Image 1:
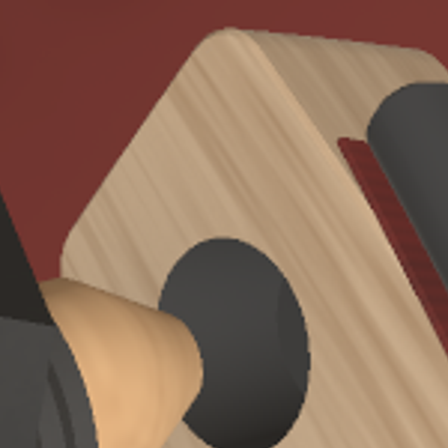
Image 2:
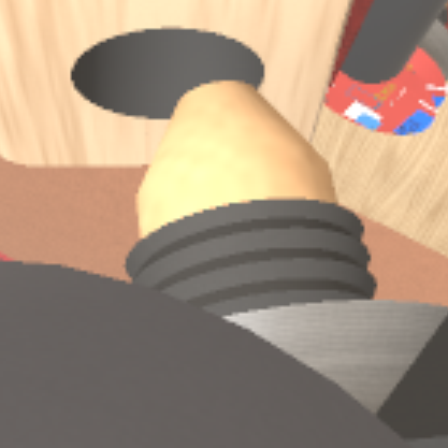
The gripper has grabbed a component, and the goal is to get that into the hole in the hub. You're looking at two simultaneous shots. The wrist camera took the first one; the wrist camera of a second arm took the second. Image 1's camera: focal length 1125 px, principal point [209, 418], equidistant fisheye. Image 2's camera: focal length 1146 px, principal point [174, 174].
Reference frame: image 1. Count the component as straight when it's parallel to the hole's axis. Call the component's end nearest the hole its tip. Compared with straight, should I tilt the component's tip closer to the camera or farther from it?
Farther from the camera.
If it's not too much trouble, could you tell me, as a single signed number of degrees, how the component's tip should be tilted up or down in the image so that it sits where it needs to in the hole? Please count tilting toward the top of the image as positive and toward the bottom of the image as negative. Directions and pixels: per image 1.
-6°
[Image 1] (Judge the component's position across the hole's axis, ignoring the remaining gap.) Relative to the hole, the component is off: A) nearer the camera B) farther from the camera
B
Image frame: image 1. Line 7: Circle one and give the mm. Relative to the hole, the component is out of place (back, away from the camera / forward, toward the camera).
Back, away from the camera, 8.3 mm
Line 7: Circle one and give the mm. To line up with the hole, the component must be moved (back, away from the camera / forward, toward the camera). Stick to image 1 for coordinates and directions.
Forward, toward the camera, 8.3 mm
